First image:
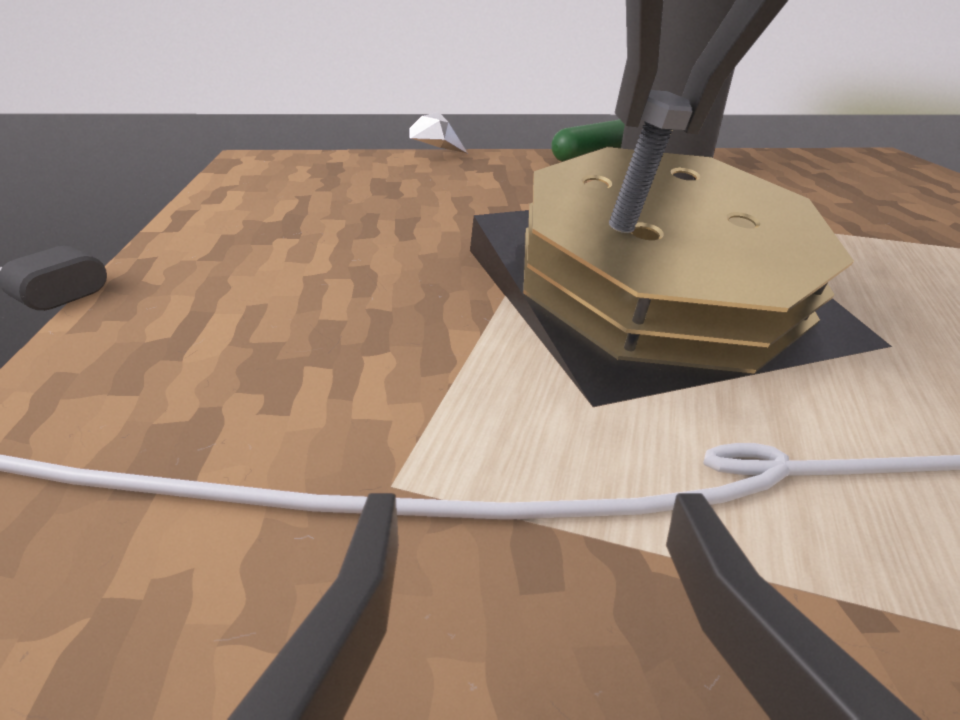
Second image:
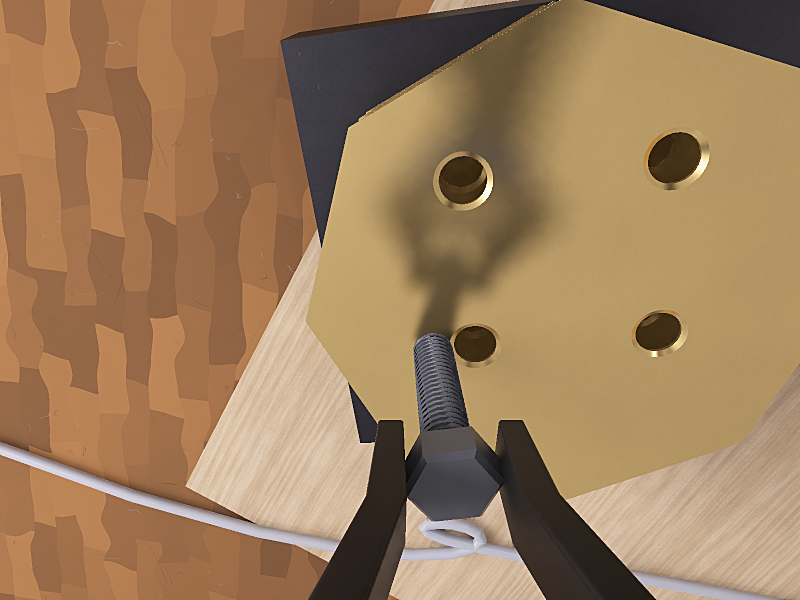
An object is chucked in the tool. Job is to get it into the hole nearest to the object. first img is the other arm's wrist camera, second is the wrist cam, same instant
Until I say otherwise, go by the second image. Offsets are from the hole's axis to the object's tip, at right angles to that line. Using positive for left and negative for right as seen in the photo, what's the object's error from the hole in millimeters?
+12.7 mm
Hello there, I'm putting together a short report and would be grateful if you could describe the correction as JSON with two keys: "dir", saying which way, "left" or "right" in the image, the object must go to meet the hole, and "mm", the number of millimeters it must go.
{"dir": "right", "mm": 12.7}
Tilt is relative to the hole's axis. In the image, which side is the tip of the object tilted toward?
Left
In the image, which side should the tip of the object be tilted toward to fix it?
Right
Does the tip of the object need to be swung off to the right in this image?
Yes.
